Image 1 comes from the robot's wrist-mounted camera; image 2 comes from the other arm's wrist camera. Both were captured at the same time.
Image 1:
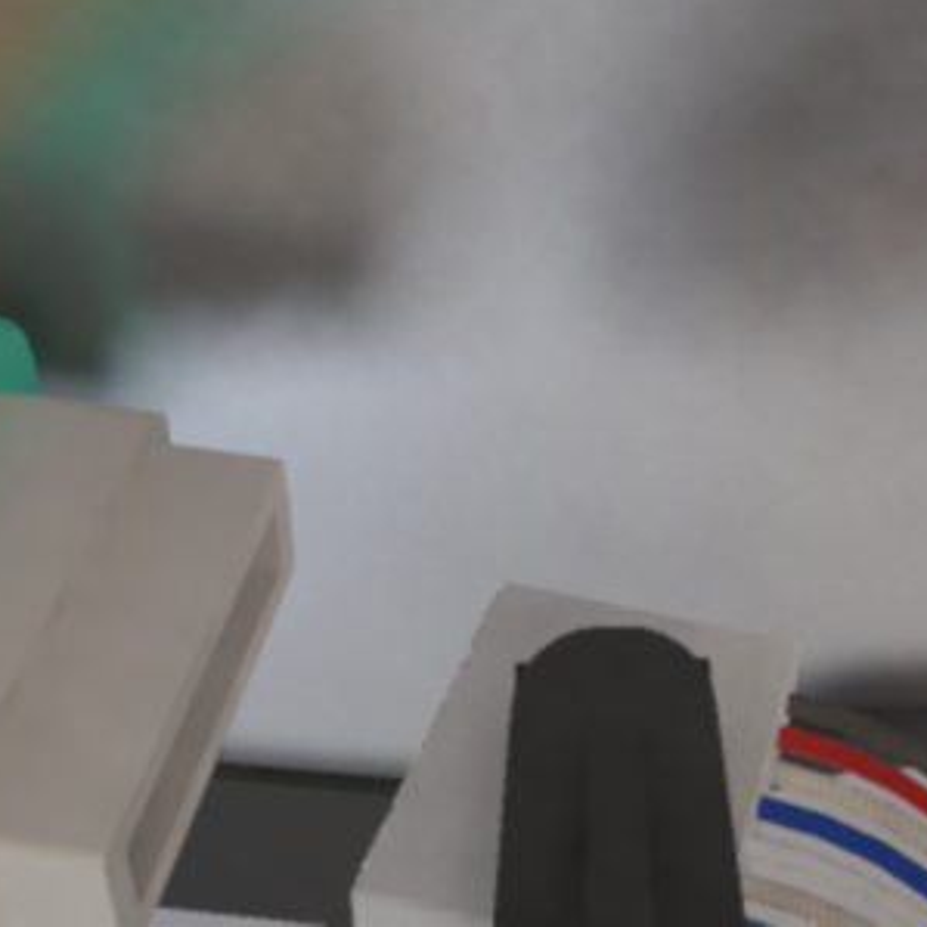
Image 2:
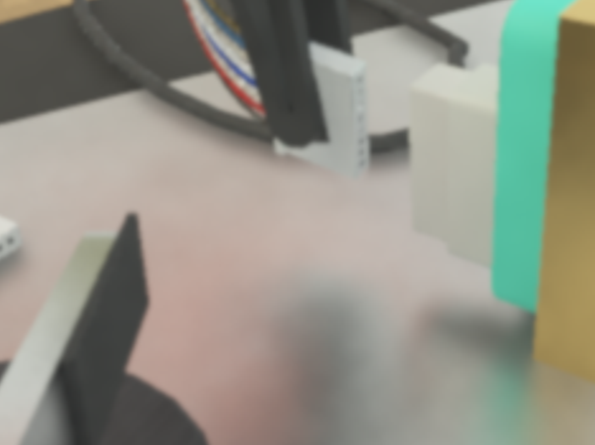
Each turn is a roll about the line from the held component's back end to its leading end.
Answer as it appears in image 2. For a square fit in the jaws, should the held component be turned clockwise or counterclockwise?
Clockwise
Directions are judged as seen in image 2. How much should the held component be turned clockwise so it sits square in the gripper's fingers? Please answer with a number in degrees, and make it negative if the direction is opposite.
9
